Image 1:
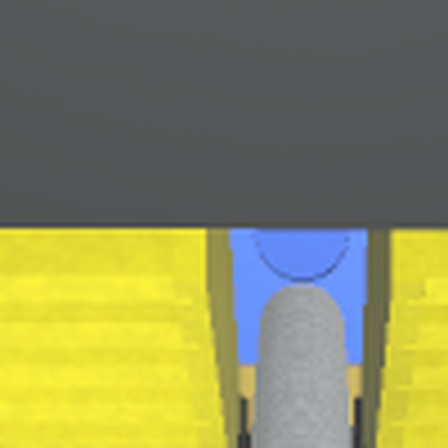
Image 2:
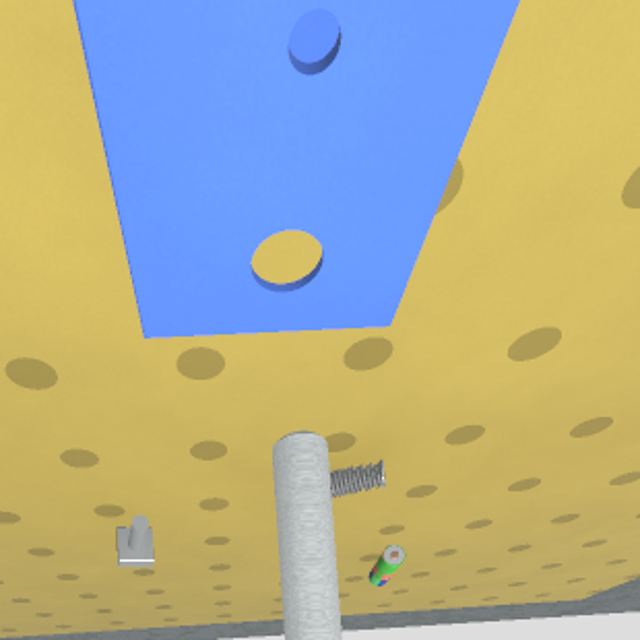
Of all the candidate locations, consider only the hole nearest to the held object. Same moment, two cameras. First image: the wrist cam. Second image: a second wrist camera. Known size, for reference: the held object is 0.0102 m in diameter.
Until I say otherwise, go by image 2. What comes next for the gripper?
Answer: Shift the held object 1 mm nearer to the camera. Then guide it straight in.
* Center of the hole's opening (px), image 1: [301, 228]
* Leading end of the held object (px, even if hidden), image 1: [302, 327]
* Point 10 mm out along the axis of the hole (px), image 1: [301, 251]
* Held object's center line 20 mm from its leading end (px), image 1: [301, 393]
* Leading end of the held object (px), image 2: [299, 443]
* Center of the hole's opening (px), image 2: [286, 263]
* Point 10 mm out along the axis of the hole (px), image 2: [290, 314]
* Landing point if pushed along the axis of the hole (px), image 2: [285, 269]
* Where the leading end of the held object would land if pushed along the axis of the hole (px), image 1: [301, 239]
